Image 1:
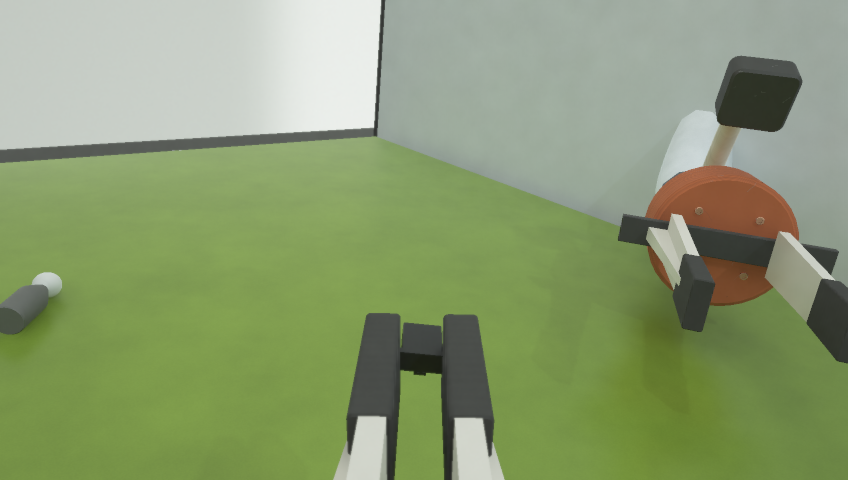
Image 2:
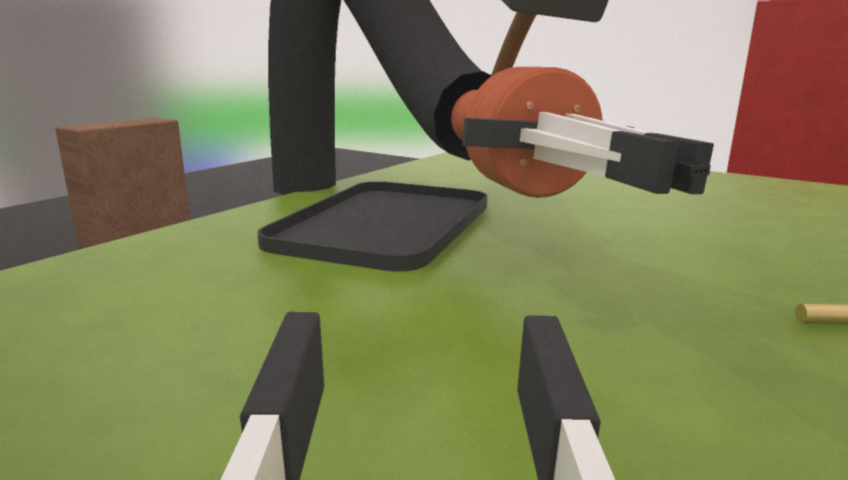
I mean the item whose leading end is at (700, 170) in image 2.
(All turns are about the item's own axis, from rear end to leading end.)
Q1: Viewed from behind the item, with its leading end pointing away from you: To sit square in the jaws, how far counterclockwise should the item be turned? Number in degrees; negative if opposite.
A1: 5

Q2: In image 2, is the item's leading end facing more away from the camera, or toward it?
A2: Toward

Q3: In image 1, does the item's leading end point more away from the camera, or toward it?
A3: Away

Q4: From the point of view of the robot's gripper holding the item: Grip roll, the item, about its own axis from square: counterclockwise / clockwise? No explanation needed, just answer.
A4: Clockwise
